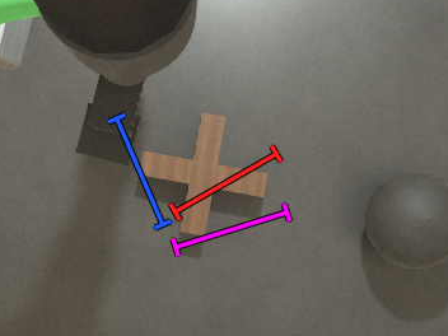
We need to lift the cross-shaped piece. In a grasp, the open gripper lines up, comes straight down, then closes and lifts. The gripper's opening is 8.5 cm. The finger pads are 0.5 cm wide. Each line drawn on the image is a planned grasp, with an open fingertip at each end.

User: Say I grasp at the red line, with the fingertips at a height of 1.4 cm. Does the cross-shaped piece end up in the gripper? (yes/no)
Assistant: yes
